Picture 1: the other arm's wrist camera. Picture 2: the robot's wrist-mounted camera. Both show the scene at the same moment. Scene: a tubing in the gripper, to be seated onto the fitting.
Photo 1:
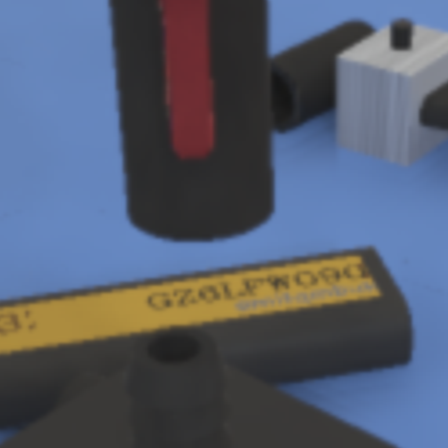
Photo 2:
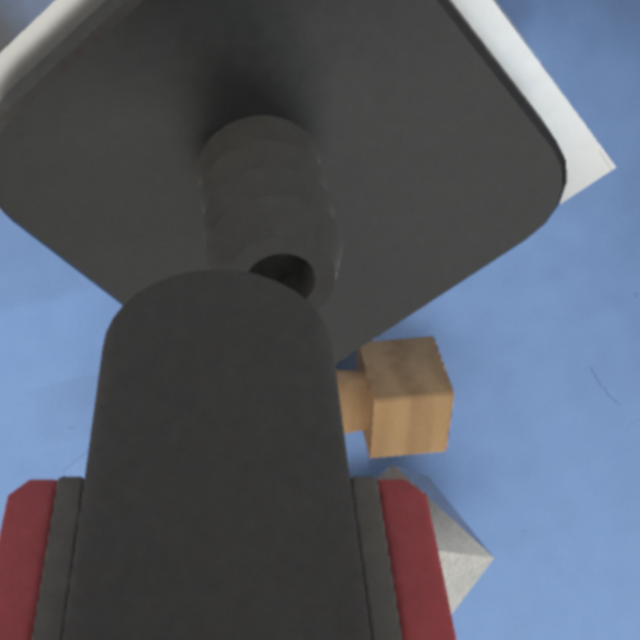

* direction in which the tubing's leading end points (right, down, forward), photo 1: [0.05, 0.85, 0.53]
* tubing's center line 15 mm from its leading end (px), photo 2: (217,486)
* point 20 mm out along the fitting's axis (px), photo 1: (164,227)
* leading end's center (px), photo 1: (201,211)
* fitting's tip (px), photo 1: (174,348)
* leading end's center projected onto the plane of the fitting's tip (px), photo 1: (207,315)
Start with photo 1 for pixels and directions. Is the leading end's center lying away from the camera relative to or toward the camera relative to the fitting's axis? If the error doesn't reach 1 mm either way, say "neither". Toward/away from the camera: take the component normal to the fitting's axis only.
away
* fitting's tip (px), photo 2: (280,282)
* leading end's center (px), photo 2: (217,358)
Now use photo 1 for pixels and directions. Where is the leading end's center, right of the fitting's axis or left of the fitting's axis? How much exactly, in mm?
right, 5.2 mm
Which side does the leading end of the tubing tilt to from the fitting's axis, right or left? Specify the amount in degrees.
0 degrees
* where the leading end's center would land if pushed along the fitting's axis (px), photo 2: (206,244)
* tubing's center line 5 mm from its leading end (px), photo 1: (199,178)
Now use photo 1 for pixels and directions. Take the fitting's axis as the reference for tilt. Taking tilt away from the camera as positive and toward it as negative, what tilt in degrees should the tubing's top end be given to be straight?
-4°
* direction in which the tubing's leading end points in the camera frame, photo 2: [0.00, -0.63, 0.78]
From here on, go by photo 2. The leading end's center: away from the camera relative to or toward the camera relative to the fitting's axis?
toward
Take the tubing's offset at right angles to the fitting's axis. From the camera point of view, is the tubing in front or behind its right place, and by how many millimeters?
In front, 6.6 mm
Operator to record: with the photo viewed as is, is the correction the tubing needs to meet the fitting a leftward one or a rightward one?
Rightward
